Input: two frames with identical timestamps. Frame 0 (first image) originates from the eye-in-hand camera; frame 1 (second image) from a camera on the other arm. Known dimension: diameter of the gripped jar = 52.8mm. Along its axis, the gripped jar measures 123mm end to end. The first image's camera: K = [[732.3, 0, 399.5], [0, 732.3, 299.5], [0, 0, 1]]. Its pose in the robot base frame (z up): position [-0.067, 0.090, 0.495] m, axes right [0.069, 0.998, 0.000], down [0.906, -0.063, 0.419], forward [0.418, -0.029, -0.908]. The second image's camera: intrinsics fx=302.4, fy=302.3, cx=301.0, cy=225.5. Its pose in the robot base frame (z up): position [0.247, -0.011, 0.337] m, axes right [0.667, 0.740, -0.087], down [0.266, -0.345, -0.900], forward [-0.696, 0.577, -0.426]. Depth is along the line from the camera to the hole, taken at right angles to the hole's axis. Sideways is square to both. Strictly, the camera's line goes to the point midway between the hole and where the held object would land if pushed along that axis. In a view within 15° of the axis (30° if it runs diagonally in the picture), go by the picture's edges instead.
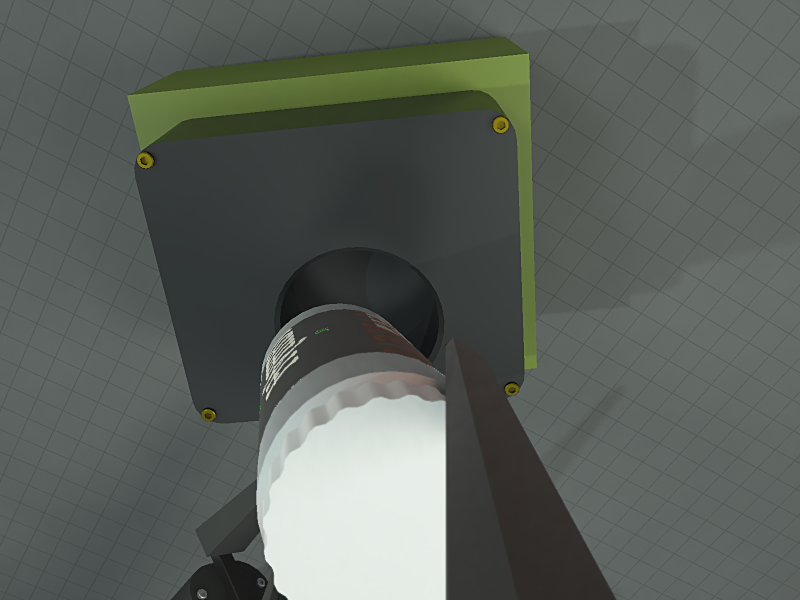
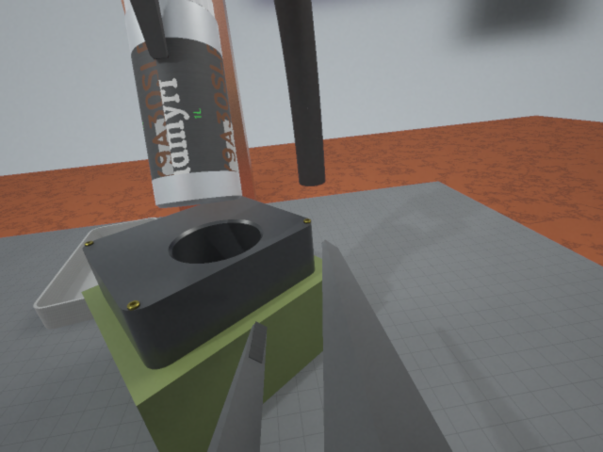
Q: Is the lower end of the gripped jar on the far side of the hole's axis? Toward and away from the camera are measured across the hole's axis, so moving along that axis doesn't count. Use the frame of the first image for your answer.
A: yes
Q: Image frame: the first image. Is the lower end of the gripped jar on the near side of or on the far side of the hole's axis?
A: far side
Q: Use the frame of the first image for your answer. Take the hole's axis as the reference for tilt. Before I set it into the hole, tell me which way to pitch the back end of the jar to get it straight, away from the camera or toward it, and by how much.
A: Away from the camera by 19°
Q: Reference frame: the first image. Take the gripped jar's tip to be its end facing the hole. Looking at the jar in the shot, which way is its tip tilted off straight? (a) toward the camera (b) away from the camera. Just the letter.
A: b
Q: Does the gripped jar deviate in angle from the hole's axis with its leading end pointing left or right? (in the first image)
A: left
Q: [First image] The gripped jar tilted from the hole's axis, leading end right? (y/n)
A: no
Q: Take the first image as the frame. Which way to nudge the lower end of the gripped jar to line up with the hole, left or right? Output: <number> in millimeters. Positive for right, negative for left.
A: 6
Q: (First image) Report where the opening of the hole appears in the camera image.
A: (359, 326)
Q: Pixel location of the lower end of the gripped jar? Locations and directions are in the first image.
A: (337, 377)
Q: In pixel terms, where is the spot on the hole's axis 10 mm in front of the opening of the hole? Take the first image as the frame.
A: (357, 338)
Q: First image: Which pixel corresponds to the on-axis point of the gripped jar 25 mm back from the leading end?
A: (344, 394)
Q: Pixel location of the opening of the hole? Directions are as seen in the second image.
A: (217, 238)
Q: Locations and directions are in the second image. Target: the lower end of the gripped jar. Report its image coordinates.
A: (201, 203)
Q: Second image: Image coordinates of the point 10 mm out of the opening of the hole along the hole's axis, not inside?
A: (214, 225)
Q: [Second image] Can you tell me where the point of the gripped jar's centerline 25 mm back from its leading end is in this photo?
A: (195, 164)
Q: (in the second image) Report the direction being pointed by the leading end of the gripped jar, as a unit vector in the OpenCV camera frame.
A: [0.12, 0.99, 0.09]
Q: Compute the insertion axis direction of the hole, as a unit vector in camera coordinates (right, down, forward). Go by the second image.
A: [0.09, 0.90, 0.43]
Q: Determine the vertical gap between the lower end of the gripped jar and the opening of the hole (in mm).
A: 30
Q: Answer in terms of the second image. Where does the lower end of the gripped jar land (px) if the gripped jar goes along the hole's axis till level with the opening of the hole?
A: (211, 243)
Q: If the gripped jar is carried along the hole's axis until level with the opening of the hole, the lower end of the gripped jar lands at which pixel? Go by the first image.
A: (343, 337)
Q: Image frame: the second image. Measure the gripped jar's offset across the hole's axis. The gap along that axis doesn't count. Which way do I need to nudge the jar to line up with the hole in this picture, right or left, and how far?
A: Right, 5 mm
